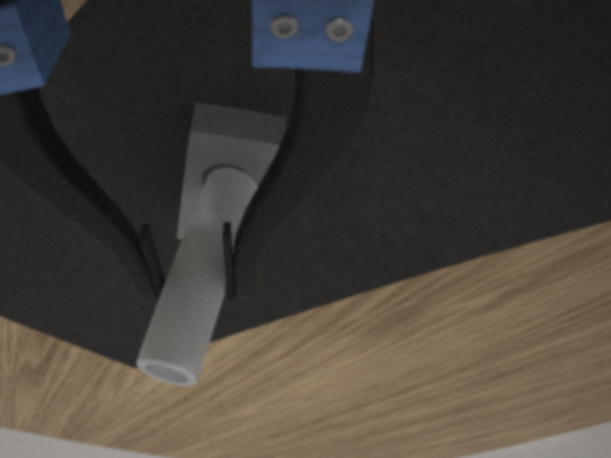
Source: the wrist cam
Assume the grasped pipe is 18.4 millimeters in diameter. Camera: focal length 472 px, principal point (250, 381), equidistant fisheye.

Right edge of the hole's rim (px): (249, 183)
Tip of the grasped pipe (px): (232, 186)
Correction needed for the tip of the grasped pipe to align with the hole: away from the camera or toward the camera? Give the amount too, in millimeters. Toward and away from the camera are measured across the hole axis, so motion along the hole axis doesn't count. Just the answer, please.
Away, 8.2 mm
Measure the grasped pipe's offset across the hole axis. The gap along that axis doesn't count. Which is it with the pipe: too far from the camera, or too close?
Too close to the camera, 8.2 mm.
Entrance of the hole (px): (225, 180)
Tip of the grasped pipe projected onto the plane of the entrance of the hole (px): (234, 166)
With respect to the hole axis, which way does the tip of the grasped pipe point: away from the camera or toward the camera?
Toward
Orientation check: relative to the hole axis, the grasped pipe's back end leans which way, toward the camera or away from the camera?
Away
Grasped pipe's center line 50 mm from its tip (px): (189, 305)
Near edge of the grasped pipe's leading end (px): (234, 168)
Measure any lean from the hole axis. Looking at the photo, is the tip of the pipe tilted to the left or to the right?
To the right.
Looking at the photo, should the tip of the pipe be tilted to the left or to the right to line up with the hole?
To the left.
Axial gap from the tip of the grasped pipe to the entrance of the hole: 10.1 mm
